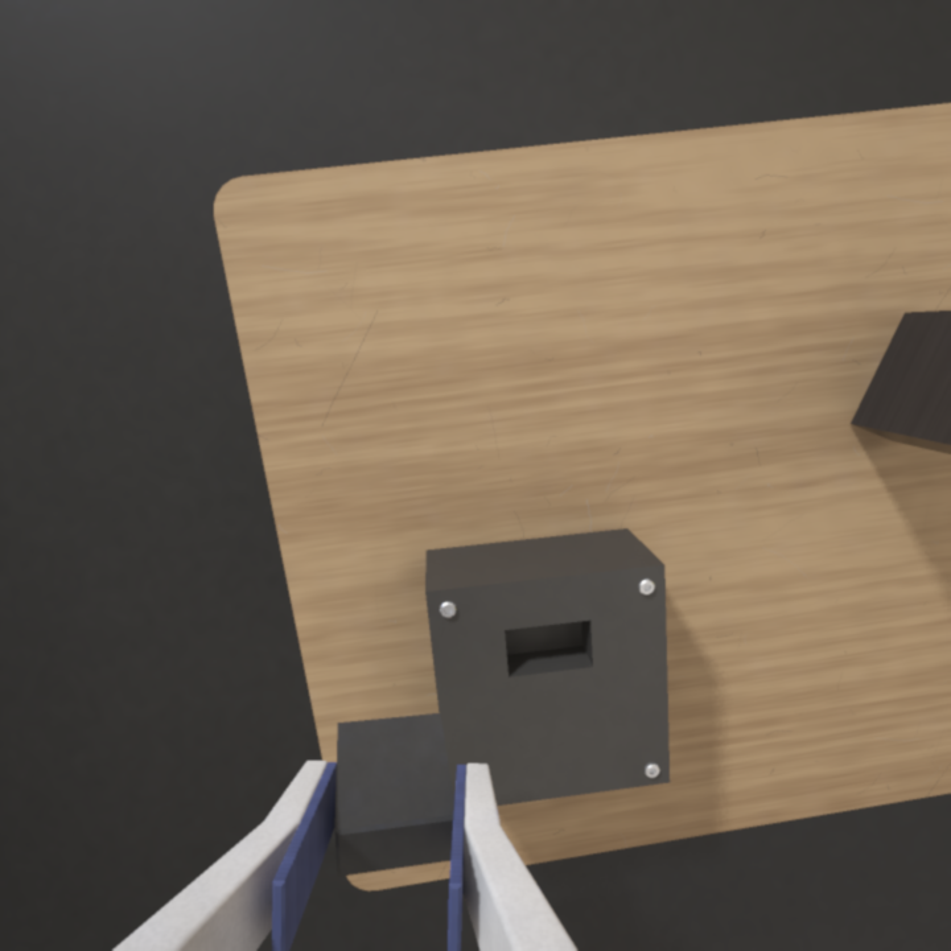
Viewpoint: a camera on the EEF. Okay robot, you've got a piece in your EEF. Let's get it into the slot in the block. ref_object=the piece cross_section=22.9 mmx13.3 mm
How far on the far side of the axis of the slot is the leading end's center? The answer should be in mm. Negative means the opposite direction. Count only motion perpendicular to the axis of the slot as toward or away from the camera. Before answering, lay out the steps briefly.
Leading end at (389, 737), slot at (549, 648)
Gap along the axis ≈ 26.7 mm
Pushed straight in, it lands at (395, 676)
Its miss has a component of 5.2 px farther from the camera
Scale that way ≈ 3.33 px/mm
Offset = 5.2 / 3.33 = 1.6 mm
=> 1.6
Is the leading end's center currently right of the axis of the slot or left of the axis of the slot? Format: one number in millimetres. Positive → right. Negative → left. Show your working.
Leading end at (389, 737), slot at (549, 648)
Gap along the axis ≈ 26.7 mm
Pushed straight in, it lands at (395, 676)
Its miss has a component of 156.1 px left
Scale that way ≈ 3.67 px/mm
Offset = 156.1 / 3.67 = 42.5 mm
=> -42.5
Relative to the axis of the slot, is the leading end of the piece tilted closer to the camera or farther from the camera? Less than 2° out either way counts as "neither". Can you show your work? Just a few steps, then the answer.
Leading end at (389, 737)
20 mm back along its center line: (394, 814)
If it were straight, that would be at (383, 798)
The difference has a component of 20.0 px farther from the camera
At about 4.28 px/mm, that's 20.0 / 4.28 = 4.7 mm
Its tail end leans asin(4.7 / 20) = 14° that way, so its leading end points closer to the camera
=> closer
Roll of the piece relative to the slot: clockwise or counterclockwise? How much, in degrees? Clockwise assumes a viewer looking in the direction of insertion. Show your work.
Across its leading end, its midline runs from (341, 741) to (436, 732)
Matched to the slot, that would run from (342, 745) to (435, 728)
So it's rolled about 7° clockwise
=> clockwise, 7°
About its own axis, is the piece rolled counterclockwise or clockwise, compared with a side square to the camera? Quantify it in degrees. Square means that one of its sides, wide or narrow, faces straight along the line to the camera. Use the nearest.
clockwise, 3°
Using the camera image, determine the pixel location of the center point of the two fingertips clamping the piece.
(396, 793)
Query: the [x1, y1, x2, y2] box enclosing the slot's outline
[504, 620, 593, 677]
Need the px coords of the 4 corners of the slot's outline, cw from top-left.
(504, 630), (590, 620), (593, 667), (508, 677)
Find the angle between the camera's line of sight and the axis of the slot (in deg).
29°
